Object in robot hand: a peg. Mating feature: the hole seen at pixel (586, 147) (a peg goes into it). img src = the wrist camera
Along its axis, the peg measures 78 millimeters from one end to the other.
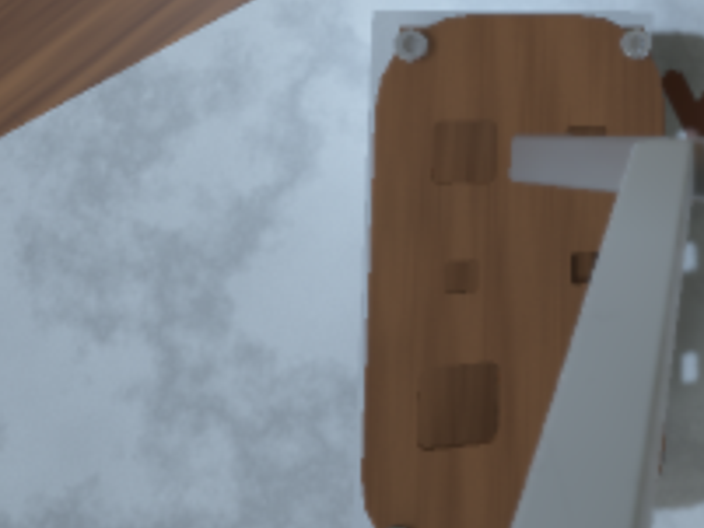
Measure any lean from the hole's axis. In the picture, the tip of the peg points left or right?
left
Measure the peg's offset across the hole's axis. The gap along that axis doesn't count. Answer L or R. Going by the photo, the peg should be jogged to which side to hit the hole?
R
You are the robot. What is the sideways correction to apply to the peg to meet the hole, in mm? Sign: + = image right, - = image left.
+11.1 mm
